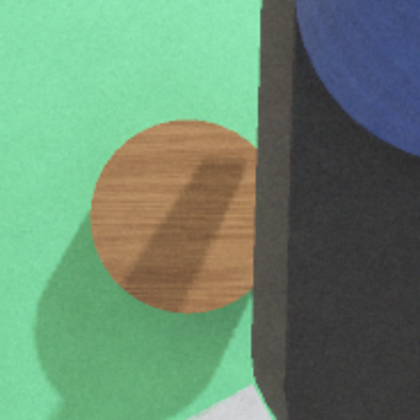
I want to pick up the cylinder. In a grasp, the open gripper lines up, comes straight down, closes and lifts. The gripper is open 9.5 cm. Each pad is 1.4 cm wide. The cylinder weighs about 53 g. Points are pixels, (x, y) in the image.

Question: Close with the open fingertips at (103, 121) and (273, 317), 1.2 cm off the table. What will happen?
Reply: It's held firmly, and lifts cleanly.
